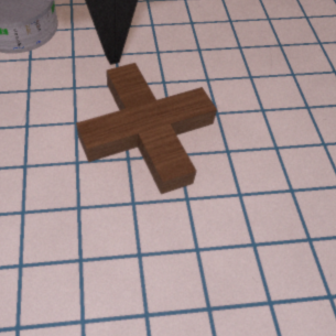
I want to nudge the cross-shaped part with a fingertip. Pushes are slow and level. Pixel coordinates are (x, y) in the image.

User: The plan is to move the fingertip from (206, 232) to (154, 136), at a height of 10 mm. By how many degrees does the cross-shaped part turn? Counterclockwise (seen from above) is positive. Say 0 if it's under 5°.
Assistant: 0
